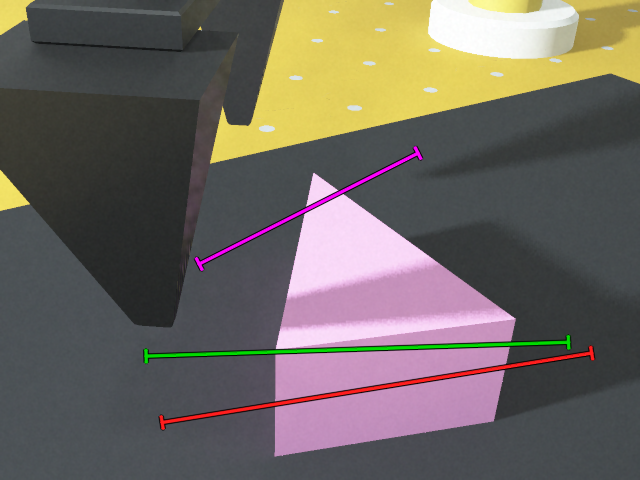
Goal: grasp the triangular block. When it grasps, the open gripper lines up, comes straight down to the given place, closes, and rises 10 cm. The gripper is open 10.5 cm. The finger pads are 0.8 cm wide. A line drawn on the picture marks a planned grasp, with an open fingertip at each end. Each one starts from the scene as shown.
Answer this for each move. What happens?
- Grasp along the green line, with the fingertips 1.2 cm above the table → It's held firmly, and lifts cleanly.
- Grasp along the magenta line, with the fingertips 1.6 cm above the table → A finger catches its edge, and pushes it aside.
